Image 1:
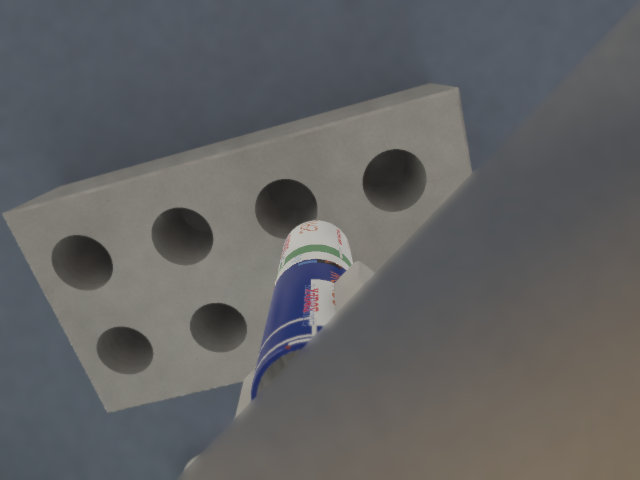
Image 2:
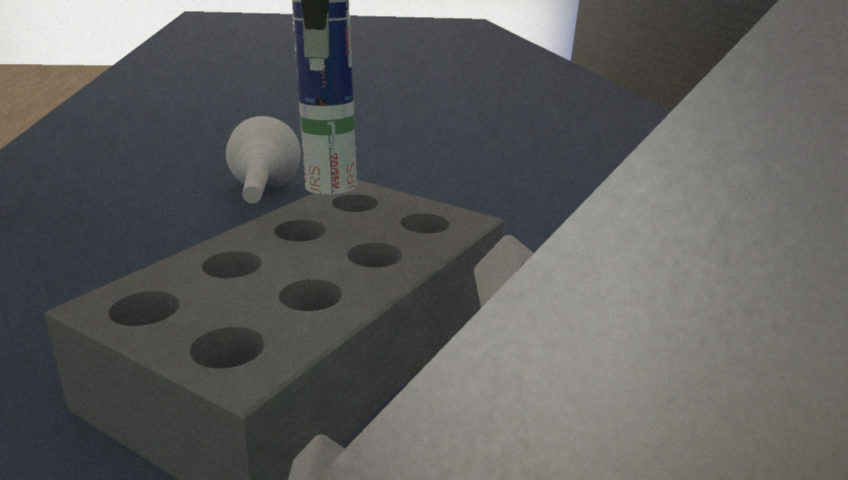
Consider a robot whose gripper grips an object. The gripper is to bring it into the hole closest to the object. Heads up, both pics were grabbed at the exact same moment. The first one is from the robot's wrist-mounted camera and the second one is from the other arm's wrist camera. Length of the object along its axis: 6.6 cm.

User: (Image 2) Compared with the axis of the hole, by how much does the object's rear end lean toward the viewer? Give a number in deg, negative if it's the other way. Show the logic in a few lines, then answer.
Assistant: Tip at (331, 187)
30 mm back along its center line: (326, 103)
If it were straight, that would be at (329, 104)
The difference has a component of 0.9 px away from the viewer
At about 0.72 px/mm, that's 0.9 / 0.72 = 1.2 mm
Its rear end leans asin(1.2 / 30) = 2° that way, so its tip points toward the viewer
Final answer: -2
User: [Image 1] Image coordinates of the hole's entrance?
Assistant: (286, 209)
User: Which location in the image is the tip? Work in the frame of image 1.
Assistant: (316, 252)
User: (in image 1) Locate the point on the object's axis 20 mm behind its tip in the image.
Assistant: (316, 279)
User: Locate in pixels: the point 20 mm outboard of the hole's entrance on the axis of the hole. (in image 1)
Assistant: (281, 231)
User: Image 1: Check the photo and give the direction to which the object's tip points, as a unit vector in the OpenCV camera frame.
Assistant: [0.00, -0.30, 0.96]
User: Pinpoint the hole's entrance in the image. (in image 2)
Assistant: (300, 230)
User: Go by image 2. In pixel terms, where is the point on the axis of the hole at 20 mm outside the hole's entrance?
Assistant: (298, 179)
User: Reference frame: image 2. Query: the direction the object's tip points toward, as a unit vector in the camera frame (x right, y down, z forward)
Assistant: [0.00, 0.92, 0.40]
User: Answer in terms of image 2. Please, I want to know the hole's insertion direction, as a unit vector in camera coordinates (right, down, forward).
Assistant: [-0.04, 0.90, 0.43]
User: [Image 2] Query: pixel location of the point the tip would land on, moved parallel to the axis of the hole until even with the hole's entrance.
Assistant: (332, 230)
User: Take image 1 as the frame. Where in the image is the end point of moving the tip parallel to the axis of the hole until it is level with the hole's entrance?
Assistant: (316, 231)
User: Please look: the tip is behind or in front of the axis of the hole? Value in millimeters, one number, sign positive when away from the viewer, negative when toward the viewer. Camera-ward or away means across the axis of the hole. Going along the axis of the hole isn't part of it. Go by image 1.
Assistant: 6.2
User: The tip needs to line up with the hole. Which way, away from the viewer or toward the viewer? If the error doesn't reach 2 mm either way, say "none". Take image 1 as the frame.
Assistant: toward
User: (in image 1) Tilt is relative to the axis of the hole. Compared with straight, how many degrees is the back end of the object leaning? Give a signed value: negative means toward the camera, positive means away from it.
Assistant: -3°
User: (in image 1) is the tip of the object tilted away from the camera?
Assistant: yes
